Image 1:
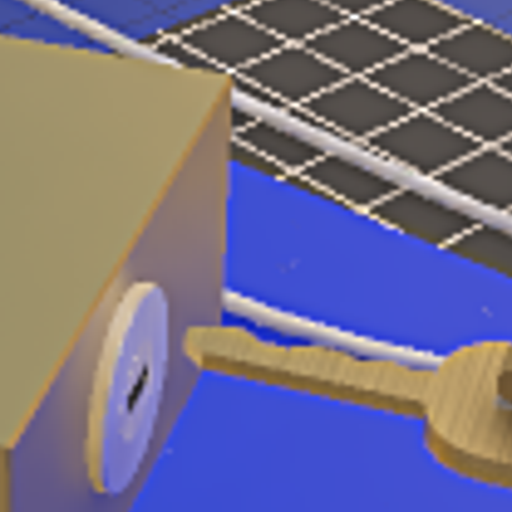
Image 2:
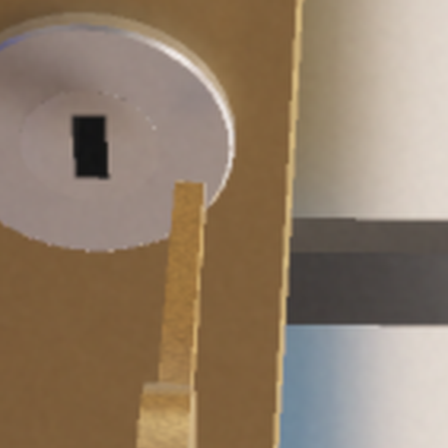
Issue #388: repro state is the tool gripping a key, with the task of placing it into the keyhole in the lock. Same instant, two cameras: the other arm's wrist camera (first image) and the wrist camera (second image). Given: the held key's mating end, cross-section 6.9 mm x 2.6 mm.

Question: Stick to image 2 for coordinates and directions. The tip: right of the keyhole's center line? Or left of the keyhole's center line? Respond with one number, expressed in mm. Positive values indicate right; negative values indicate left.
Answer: 9.4

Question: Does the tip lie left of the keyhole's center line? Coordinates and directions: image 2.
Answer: No

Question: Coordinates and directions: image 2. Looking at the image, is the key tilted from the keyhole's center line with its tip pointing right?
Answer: Yes

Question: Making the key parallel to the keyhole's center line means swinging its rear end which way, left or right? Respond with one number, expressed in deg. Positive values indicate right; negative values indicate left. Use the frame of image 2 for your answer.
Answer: 2
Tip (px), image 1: (186, 339)
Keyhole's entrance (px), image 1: (137, 389)
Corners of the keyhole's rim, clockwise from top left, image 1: (146, 362), (146, 383), (127, 417), (128, 396)
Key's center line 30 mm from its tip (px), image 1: (428, 394)
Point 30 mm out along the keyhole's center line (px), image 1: (373, 437)
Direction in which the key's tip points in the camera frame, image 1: [-0.95, -0.22, 0.20]
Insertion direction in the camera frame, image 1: [-0.96, -0.19, 0.23]
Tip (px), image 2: (191, 189)
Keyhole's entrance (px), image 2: (90, 147)
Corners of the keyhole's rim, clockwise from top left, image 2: (70, 114), (105, 115), (109, 178), (75, 178)
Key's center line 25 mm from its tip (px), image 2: (176, 390)
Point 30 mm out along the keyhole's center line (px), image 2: (74, 381)
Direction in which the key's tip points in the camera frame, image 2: [0.01, -0.78, 0.63]
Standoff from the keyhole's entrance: 6.2 mm
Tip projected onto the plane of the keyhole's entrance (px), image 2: (191, 146)
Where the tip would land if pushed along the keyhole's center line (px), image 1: (137, 329)

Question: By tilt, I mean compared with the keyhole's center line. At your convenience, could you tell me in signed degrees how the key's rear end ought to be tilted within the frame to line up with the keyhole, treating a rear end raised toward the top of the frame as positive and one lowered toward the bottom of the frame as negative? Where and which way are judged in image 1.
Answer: +2°

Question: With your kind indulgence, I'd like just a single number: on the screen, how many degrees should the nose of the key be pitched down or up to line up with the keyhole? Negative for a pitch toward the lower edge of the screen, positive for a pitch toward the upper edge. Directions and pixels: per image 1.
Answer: -2°
